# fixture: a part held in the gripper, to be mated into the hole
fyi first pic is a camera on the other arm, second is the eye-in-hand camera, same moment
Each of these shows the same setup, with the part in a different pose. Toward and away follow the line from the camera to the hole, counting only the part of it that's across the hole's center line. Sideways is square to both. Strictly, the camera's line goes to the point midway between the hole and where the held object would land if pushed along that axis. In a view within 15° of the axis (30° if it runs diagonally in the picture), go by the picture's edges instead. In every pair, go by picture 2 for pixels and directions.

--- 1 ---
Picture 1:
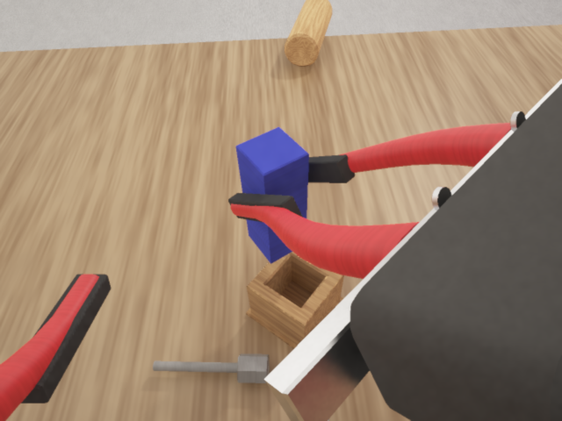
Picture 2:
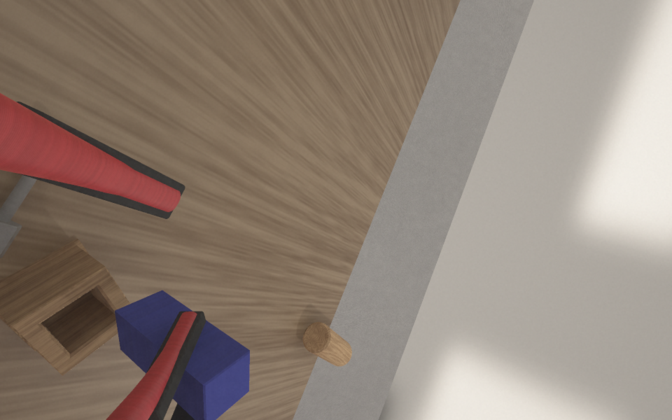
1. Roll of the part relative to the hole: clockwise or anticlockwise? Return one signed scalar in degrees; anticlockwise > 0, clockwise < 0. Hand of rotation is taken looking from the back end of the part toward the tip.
-19
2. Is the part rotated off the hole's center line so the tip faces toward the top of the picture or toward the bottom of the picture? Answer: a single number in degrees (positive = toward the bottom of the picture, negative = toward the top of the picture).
0
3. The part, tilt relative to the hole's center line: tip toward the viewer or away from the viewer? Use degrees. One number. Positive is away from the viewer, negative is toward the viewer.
0
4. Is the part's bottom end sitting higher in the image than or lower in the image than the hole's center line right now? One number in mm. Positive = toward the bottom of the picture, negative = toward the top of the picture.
-14.0
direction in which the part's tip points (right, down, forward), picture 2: [-0.82, -0.28, 0.49]
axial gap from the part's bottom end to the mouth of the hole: 14.9 mm

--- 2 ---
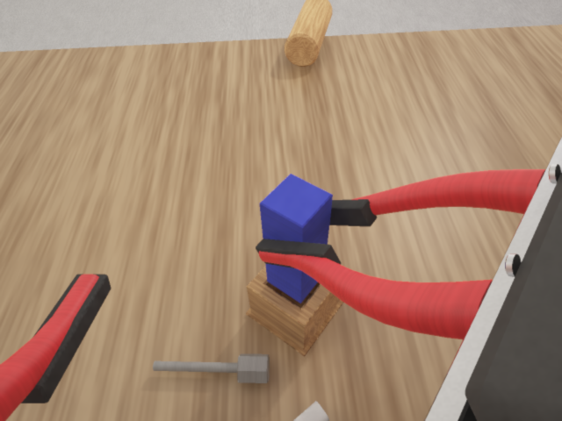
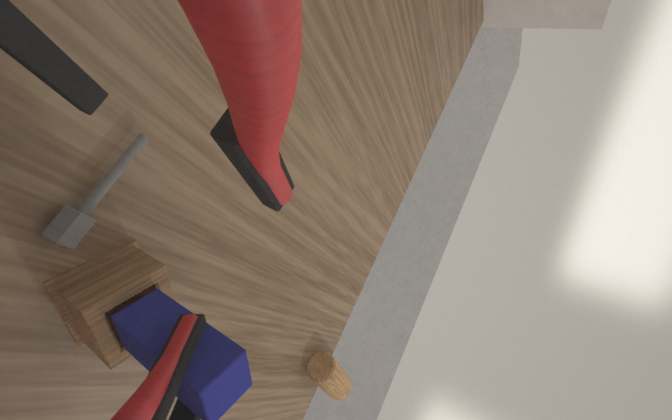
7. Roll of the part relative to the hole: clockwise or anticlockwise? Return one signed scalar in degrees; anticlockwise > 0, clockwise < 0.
0
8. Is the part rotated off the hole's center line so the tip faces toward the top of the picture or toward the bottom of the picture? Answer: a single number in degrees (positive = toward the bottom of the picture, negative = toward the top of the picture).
0
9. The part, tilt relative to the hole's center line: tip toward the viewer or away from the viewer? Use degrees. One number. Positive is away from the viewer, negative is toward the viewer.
0
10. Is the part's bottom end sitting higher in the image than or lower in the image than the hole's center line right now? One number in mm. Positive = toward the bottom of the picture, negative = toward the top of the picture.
0.0
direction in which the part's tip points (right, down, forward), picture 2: [-0.82, -0.28, 0.49]
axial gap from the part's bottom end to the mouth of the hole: 1.6 mm

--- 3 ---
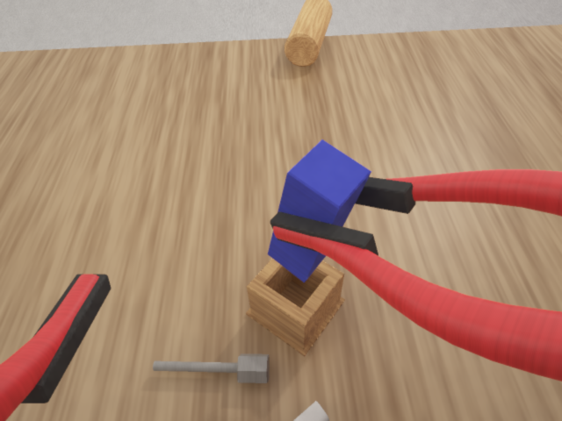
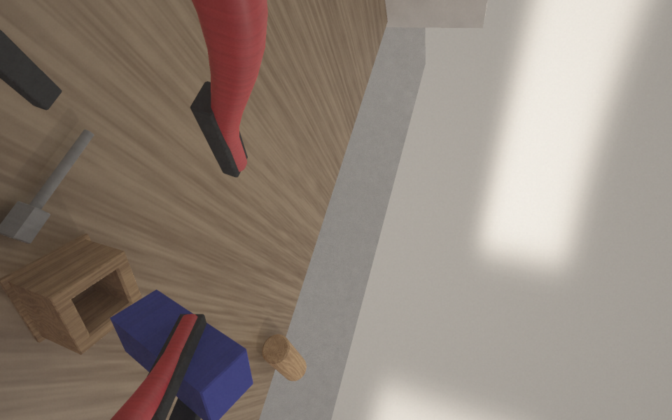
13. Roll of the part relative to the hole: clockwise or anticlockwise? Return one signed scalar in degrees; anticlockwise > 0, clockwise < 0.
0
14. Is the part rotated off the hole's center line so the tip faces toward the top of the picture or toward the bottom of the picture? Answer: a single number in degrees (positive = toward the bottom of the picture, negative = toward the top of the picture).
-10
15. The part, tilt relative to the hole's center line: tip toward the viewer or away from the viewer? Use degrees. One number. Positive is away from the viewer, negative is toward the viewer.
6
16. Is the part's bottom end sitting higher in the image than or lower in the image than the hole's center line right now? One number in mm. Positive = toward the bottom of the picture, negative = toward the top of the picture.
1.5
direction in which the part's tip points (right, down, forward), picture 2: [-0.83, -0.27, 0.48]
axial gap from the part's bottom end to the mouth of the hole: 25.6 mm

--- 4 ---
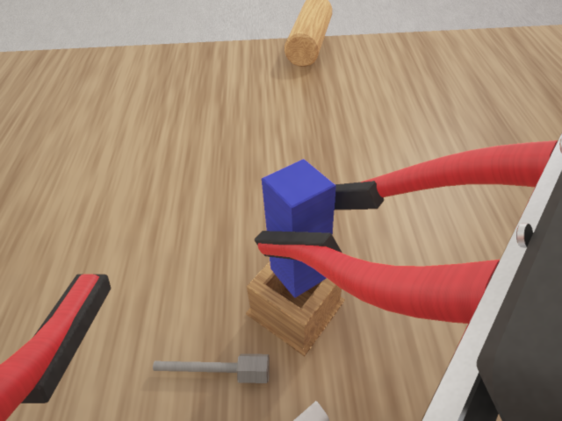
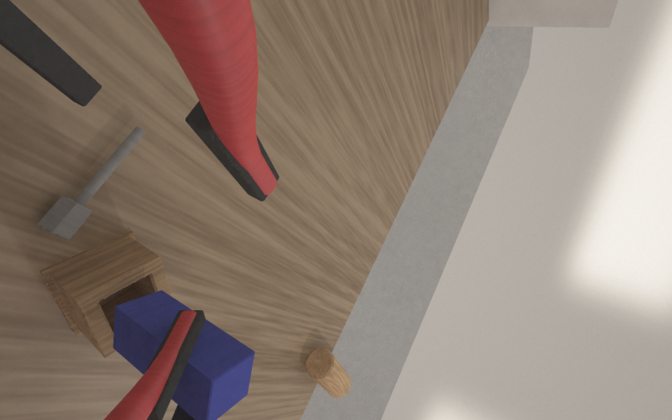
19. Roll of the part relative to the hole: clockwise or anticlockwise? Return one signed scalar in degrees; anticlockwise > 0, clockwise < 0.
-19
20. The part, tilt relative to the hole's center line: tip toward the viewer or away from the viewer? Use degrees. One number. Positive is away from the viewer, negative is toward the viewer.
-4
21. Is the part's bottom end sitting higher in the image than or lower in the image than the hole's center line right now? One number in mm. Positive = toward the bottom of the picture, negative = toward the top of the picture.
2.1
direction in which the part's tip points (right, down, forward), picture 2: [-0.84, -0.31, 0.44]
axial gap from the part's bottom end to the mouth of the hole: 7.8 mm
